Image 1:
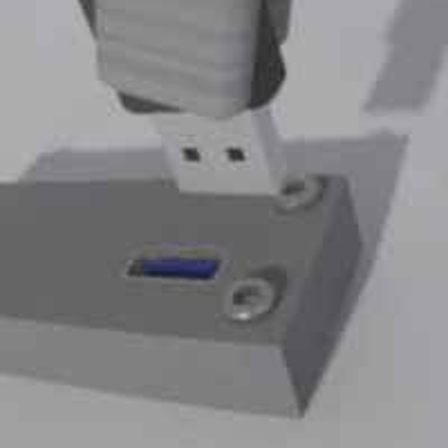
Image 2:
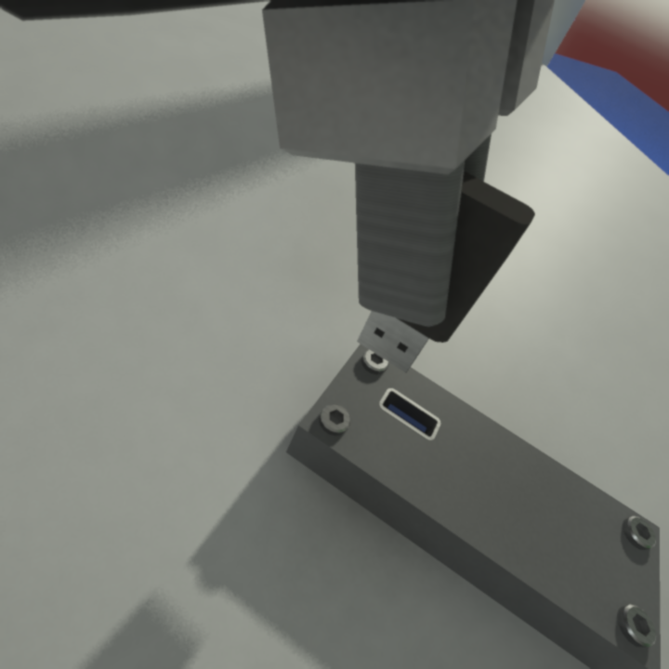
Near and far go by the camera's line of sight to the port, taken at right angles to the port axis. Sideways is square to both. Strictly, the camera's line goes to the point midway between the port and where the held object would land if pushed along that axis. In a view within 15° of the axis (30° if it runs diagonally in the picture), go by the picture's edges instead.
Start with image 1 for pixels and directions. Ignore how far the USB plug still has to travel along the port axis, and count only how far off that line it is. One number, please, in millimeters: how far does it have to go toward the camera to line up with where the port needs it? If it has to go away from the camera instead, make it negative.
-6 mm

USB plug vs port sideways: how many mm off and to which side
10 mm, right
